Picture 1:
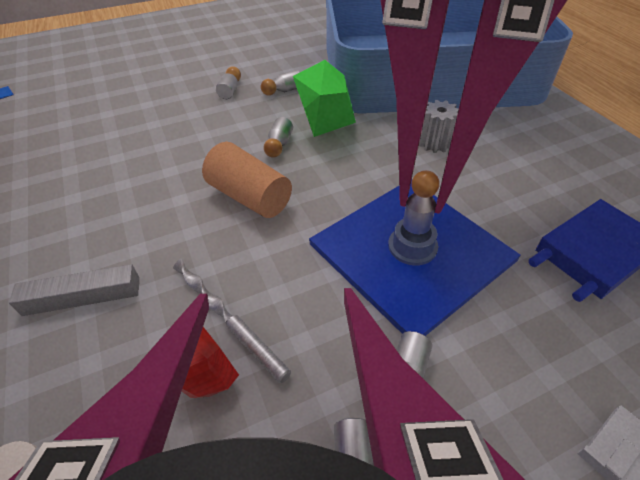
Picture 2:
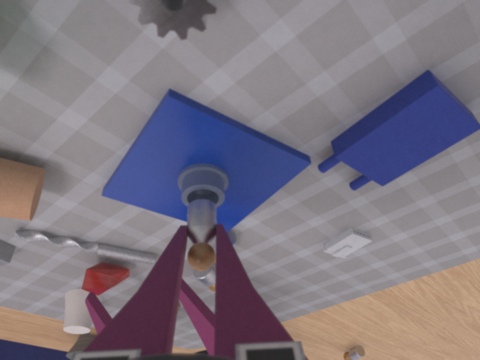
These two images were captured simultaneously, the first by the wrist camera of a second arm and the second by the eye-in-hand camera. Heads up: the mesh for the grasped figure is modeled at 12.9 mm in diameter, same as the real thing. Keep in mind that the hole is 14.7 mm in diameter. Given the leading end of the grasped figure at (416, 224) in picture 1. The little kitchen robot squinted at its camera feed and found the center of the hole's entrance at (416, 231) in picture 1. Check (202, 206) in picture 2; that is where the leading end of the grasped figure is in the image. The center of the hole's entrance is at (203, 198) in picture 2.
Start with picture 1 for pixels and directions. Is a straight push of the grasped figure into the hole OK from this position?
Yes. It's lined up and straight, so slide it straight in.
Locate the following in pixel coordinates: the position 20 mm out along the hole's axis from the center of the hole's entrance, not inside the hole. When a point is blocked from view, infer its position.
(422, 200)
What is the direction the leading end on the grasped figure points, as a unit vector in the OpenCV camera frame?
[0.02, 0.67, 0.75]
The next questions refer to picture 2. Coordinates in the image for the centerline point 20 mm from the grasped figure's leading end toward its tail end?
(201, 245)
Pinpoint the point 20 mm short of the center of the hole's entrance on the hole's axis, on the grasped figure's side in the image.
(202, 236)
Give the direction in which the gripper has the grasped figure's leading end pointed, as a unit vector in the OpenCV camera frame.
[-0.05, -0.78, 0.62]
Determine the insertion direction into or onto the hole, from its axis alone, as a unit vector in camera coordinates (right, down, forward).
[-0.05, -0.78, 0.62]
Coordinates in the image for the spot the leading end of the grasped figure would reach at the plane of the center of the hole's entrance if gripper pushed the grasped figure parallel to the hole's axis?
(202, 198)
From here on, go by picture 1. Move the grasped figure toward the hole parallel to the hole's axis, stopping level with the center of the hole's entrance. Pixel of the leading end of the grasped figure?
(415, 231)
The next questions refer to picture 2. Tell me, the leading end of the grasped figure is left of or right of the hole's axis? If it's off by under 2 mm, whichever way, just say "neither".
neither
